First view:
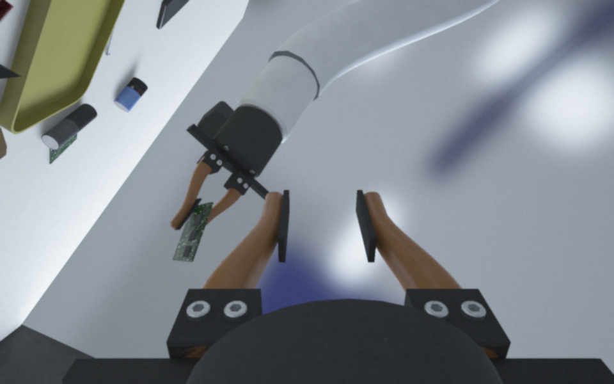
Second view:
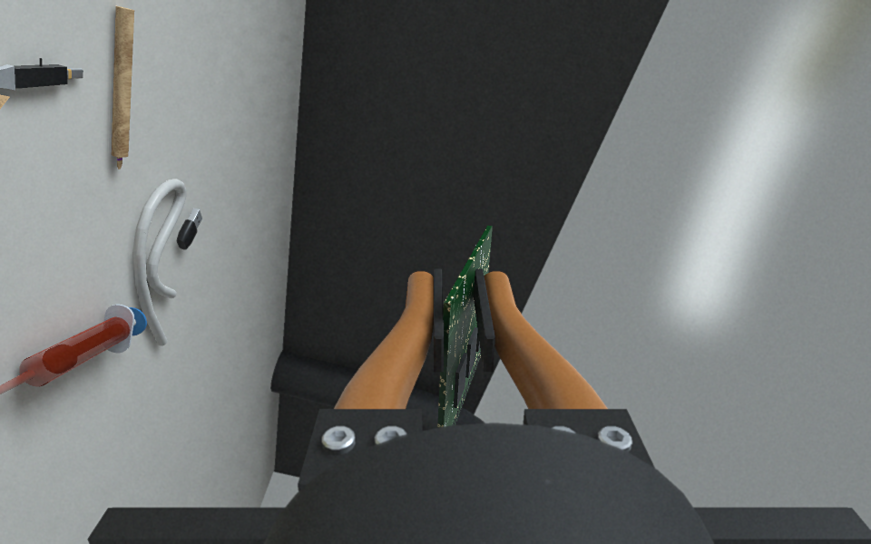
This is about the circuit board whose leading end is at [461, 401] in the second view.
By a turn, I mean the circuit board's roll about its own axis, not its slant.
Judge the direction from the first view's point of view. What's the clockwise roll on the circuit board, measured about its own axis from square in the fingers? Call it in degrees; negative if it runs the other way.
-16

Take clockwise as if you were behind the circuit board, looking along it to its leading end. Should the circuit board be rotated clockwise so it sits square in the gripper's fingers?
no

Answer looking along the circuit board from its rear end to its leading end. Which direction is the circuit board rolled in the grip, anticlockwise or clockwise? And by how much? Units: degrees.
16° clockwise
